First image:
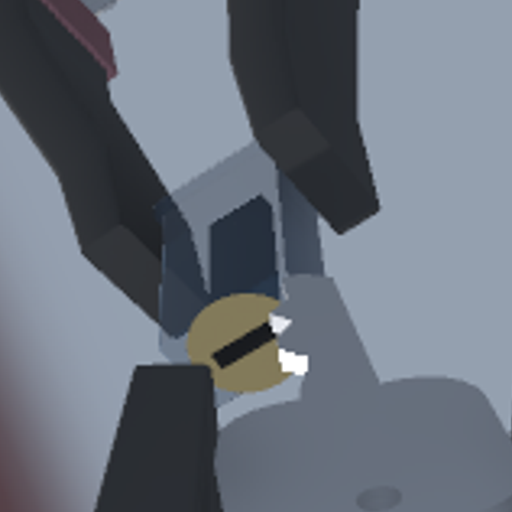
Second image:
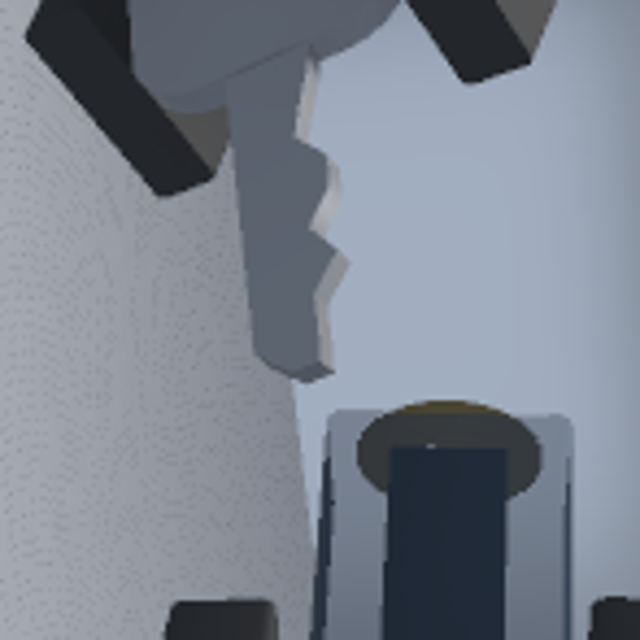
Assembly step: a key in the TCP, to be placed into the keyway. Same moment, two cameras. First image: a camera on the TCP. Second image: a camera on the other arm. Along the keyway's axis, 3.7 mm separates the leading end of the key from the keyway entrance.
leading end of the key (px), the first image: [293, 284]
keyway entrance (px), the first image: [246, 344]
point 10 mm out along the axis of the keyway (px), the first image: [248, 392]
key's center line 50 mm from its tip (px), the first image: [374, 496]
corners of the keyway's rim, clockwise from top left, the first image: [209, 354], [271, 318], [283, 333], [222, 369]
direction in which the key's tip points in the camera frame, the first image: [-0.17, -0.54, 0.83]
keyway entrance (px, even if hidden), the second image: [449, 458]
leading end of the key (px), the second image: [313, 372]
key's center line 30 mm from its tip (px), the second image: [276, 86]
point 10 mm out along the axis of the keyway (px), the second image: [453, 359]
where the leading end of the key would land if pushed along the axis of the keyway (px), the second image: [309, 410]
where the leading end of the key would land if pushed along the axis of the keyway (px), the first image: [292, 268]
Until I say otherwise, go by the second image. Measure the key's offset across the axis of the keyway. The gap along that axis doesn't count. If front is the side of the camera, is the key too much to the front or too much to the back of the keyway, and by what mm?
Too much to the front, 5 mm.
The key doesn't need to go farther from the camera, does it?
Yes, it does.
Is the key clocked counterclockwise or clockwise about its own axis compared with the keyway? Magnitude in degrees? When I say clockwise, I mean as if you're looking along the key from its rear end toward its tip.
clockwise, 25.7°
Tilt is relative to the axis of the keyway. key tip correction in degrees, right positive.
-10.0
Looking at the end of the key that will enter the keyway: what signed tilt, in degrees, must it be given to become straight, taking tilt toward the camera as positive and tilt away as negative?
4.9°
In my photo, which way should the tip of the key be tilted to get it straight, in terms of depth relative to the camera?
Toward the camera
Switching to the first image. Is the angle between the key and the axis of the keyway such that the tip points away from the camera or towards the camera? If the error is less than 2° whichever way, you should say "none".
away
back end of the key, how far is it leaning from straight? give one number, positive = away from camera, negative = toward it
-9.7°
